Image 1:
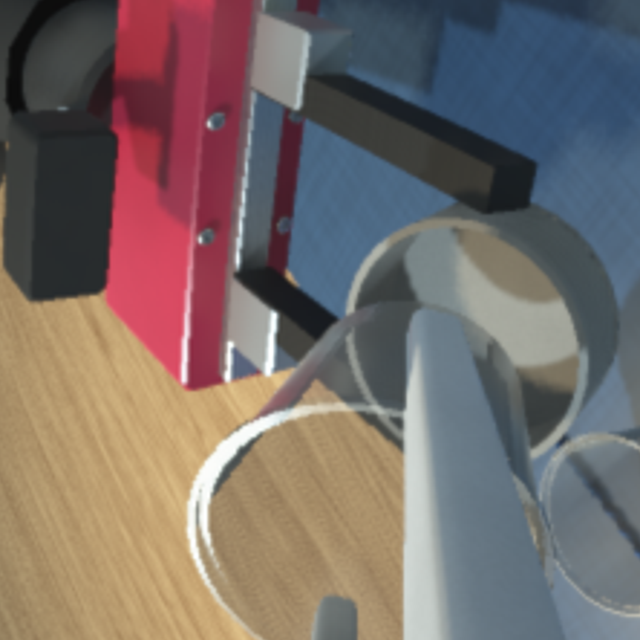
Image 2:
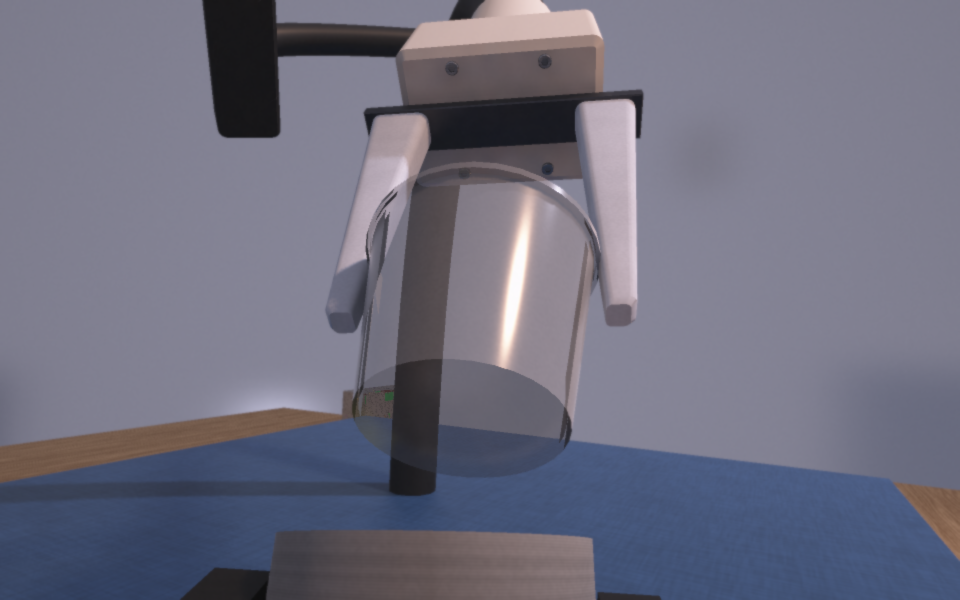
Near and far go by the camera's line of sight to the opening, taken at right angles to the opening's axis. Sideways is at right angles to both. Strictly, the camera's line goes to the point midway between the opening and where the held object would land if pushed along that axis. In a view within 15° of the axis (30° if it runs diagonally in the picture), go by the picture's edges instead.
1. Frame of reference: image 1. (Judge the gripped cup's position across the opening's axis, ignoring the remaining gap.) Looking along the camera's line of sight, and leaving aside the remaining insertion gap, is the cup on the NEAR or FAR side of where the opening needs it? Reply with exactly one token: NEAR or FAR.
FAR
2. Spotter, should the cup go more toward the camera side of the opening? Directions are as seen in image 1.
Yes
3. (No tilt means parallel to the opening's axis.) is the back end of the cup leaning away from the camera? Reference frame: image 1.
no
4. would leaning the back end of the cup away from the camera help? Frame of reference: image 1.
yes
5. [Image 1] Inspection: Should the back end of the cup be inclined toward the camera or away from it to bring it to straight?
The back end should be inclined 7° away from the camera.
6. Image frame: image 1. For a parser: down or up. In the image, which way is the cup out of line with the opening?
down
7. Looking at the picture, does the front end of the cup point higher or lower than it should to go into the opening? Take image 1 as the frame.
higher
